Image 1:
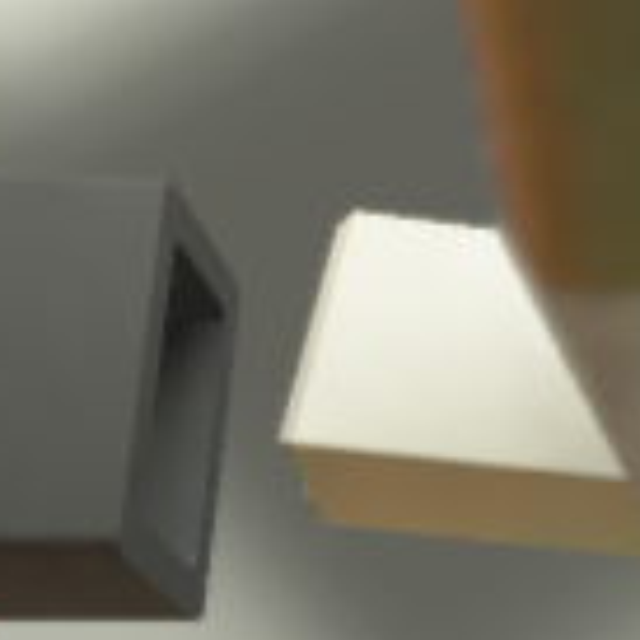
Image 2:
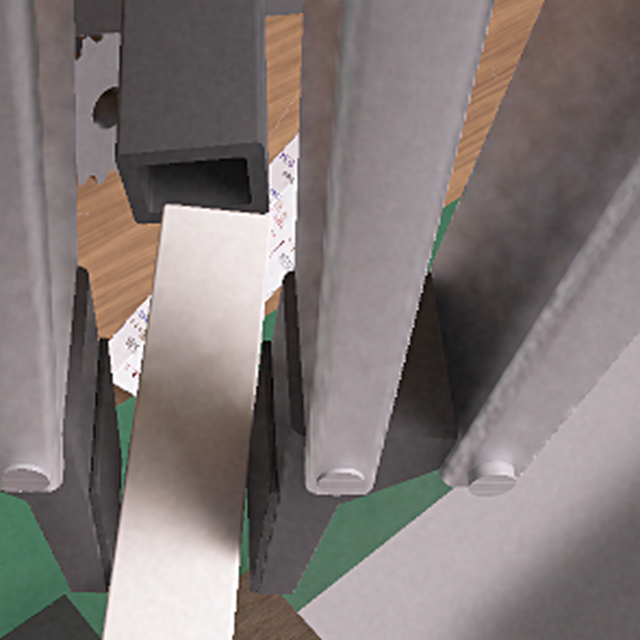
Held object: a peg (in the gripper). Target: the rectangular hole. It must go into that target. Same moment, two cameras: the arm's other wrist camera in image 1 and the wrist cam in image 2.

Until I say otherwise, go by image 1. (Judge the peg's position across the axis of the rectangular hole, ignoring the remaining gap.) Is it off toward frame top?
Yes
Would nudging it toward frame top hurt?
Yes
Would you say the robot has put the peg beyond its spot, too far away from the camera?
Yes
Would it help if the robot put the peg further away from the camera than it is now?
No
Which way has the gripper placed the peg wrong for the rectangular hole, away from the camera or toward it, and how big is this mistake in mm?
Away from the camera, 2.3 mm.
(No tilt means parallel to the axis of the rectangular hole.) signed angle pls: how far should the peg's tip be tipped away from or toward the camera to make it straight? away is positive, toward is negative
-2.3°
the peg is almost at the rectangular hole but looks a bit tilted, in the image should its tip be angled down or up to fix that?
its tip should be angled down.
